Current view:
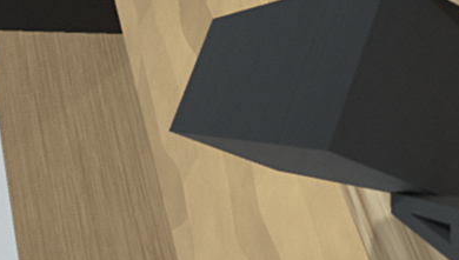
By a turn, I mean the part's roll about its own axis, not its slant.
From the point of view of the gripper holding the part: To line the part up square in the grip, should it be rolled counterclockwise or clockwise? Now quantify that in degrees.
23° counterclockwise
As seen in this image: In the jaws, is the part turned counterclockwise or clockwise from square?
Clockwise
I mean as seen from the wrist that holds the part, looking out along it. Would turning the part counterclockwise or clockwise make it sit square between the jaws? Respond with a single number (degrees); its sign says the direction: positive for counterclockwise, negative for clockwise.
23
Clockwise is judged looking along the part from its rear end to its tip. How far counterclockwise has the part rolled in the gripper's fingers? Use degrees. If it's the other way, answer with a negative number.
-23
